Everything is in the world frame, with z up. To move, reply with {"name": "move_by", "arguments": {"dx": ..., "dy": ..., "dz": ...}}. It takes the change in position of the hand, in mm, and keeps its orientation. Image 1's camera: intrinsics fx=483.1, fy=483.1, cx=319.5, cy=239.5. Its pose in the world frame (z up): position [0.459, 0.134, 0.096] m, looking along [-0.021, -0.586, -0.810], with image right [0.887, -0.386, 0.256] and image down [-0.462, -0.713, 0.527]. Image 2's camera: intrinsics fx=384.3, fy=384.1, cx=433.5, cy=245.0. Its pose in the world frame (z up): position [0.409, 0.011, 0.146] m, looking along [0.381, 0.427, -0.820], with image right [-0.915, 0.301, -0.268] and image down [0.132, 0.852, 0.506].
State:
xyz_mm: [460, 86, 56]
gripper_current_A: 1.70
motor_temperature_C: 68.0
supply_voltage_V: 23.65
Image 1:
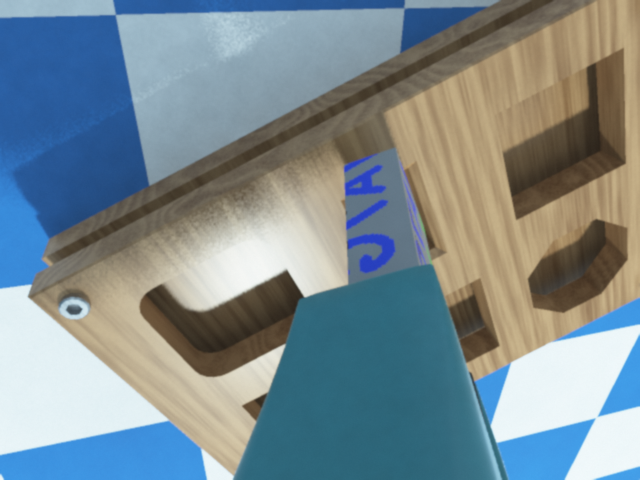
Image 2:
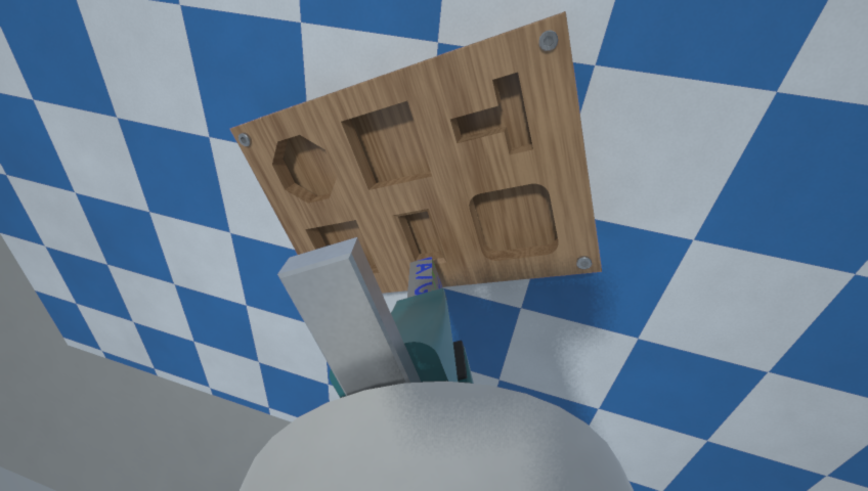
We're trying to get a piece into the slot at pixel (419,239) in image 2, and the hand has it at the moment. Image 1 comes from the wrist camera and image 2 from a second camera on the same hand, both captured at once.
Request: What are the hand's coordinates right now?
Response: [460, 86, 56]
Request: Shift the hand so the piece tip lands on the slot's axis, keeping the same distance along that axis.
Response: {"name": "move_by", "arguments": {"dx": 1, "dy": -14, "dz": 0}}
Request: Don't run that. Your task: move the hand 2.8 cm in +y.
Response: {"name": "move_by", "arguments": {"dx": 0, "dy": 28, "dz": 0}}
